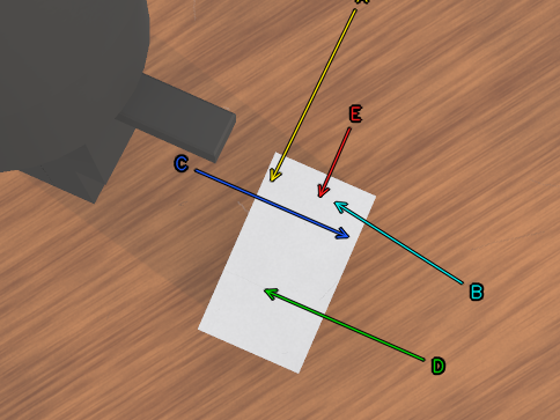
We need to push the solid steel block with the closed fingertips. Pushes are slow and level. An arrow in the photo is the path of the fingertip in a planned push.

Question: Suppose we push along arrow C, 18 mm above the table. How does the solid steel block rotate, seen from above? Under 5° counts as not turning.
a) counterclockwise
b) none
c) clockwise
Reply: c
